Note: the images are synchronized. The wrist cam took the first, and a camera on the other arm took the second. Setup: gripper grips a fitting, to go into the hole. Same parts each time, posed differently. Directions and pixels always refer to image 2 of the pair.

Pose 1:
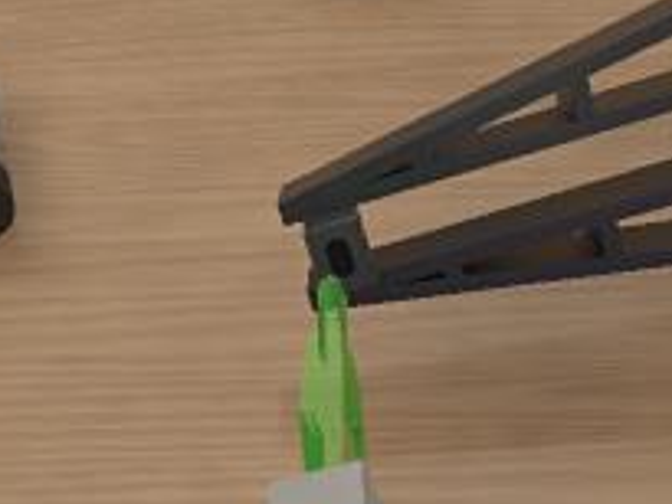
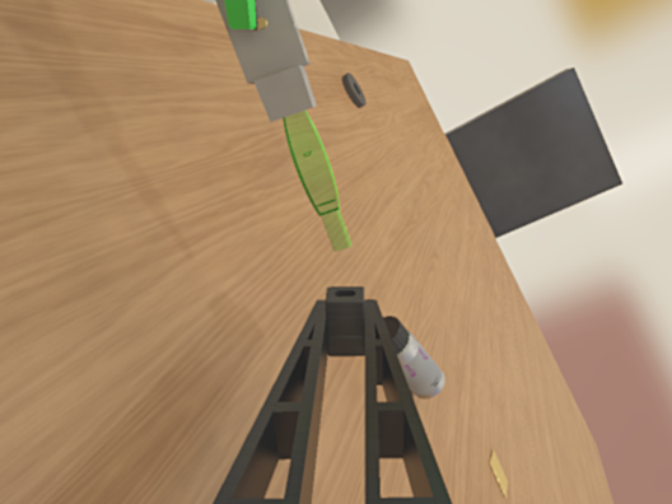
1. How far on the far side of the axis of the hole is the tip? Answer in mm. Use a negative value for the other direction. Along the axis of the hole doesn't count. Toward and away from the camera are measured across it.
1.8

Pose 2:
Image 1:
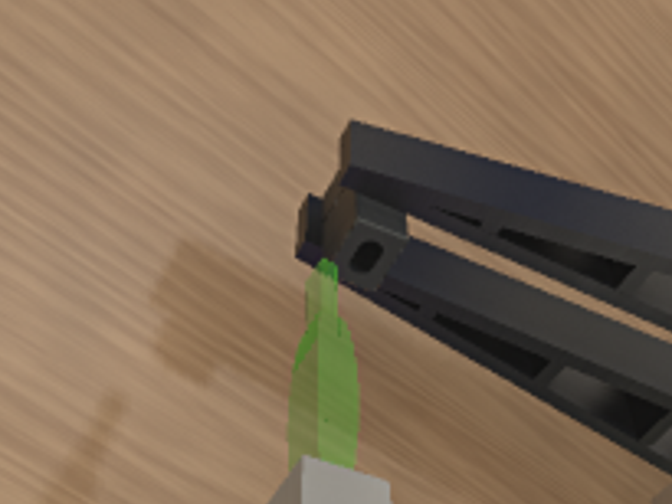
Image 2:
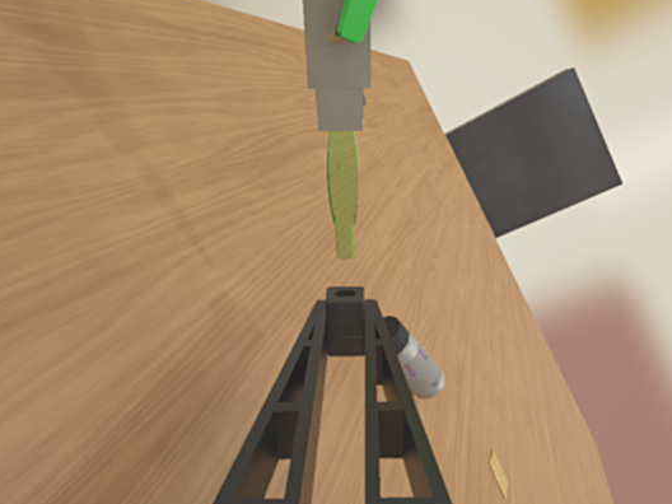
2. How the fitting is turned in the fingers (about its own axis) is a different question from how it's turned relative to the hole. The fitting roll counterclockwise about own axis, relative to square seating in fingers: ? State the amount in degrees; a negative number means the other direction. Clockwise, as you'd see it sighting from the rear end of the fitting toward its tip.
-26
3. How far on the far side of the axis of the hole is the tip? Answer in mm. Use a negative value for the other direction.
8.6

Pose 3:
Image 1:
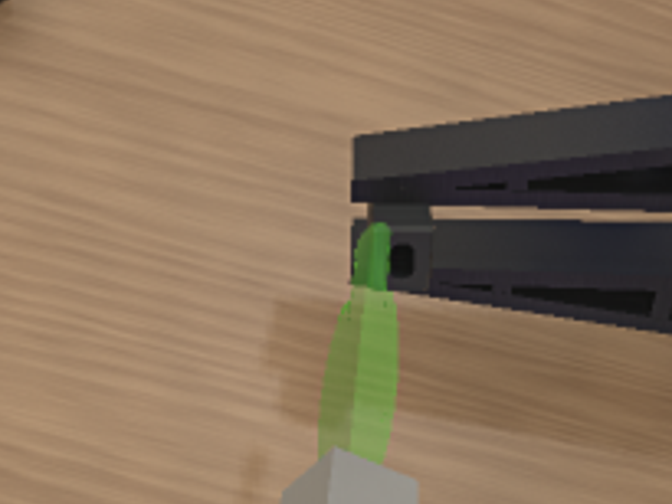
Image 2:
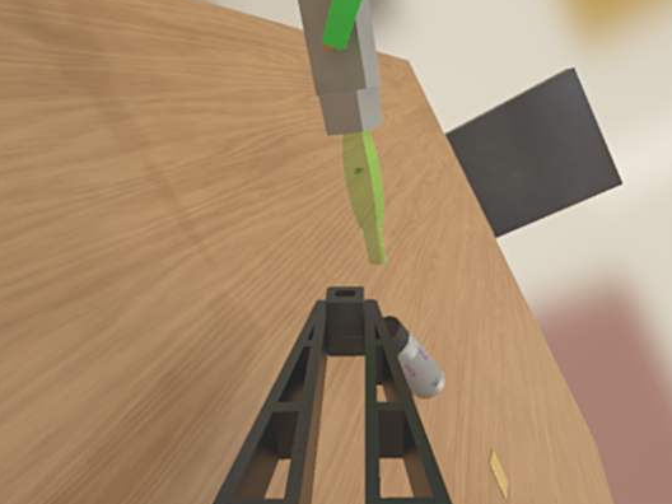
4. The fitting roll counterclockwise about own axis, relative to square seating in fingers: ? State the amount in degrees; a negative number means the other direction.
-30
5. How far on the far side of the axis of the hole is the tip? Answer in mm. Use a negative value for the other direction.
5.2

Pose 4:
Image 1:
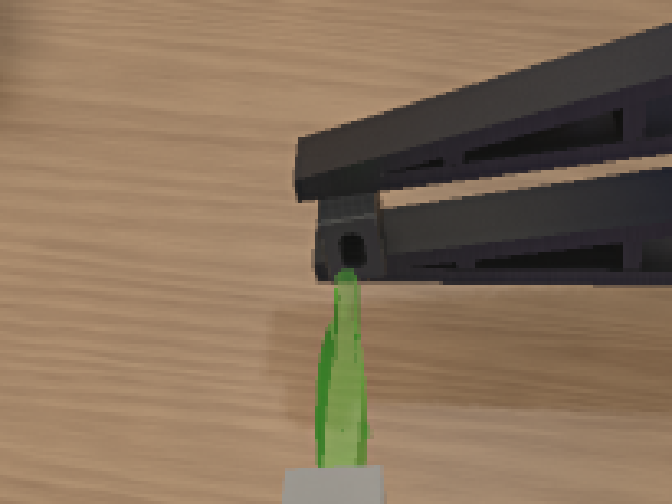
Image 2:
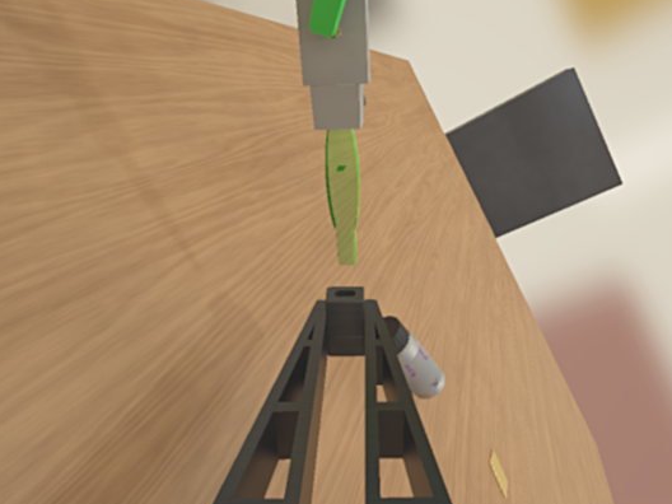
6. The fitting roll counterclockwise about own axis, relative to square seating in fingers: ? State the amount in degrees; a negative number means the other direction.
6
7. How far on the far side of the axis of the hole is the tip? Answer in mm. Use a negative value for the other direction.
0.8

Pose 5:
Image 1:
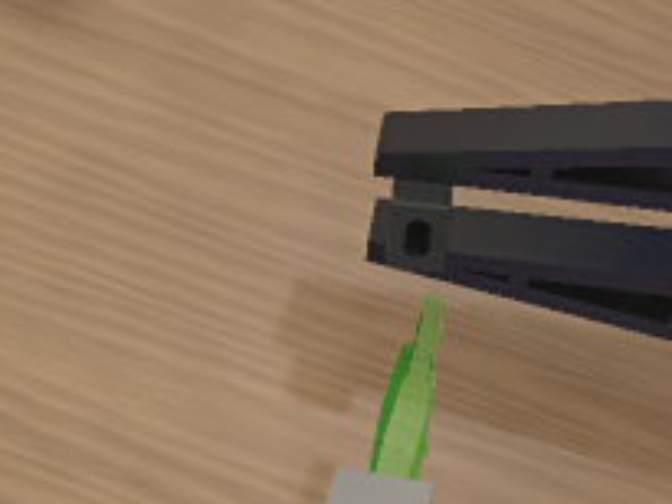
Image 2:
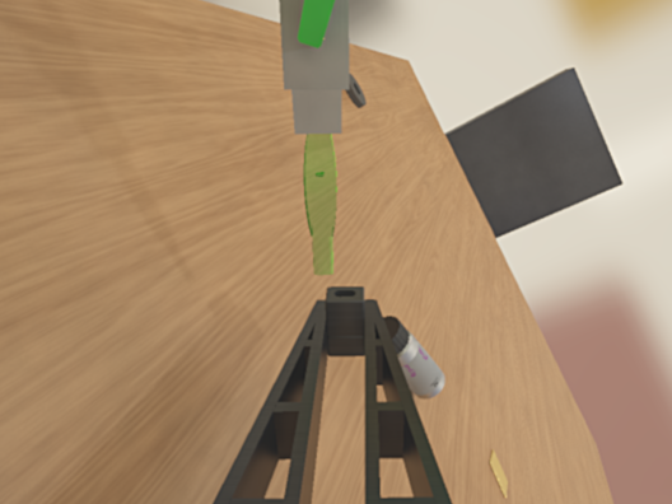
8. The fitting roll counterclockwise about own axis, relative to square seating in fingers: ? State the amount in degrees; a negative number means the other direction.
0
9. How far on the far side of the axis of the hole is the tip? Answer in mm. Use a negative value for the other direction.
-3.2

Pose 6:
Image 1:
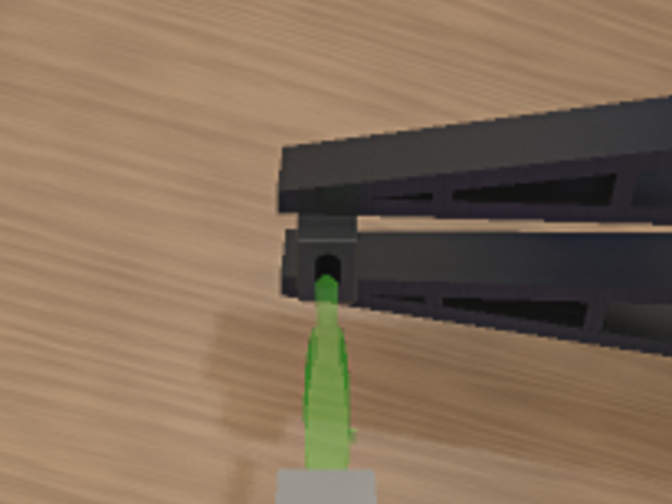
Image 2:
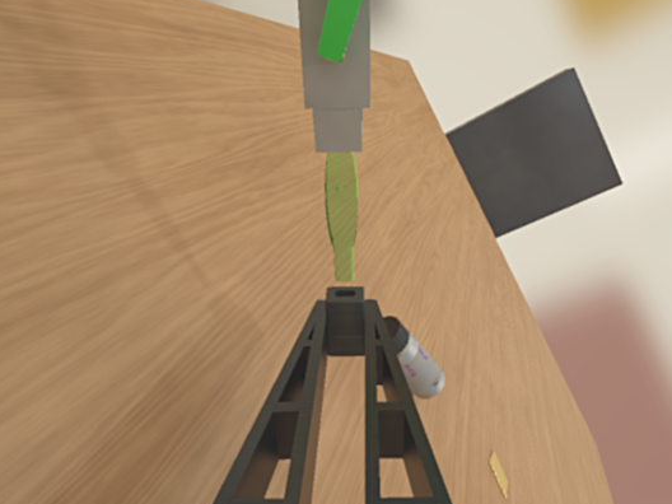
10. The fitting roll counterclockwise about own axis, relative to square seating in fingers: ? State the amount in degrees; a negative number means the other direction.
0
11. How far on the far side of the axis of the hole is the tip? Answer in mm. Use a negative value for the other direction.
0.0
